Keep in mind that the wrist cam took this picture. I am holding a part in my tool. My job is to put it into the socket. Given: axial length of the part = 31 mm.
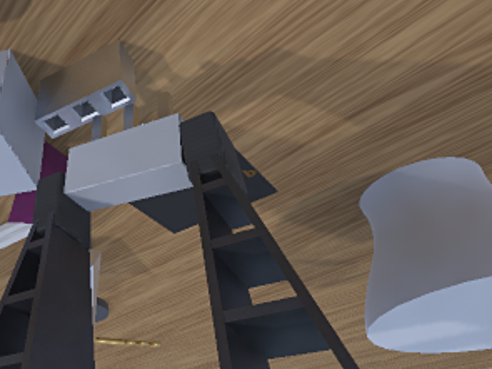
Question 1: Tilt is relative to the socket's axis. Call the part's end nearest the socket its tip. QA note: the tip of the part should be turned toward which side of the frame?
Left

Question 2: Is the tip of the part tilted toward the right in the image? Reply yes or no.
yes

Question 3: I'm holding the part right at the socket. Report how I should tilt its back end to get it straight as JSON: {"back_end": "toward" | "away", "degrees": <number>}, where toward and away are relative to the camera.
{"back_end": "toward", "degrees": 6}

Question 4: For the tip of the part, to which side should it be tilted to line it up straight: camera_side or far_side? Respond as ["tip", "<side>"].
["tip", "far_side"]

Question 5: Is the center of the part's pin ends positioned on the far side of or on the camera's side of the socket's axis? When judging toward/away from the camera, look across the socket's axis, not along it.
Camera's side

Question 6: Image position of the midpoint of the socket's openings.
(84, 111)

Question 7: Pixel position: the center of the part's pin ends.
(131, 107)

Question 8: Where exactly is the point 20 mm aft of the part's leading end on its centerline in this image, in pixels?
(130, 158)

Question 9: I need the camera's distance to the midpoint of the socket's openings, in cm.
14.1 cm

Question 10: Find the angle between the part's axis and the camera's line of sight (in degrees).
49

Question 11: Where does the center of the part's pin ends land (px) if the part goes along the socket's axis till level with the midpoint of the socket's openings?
(131, 104)

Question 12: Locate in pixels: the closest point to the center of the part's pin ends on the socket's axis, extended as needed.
(84, 114)
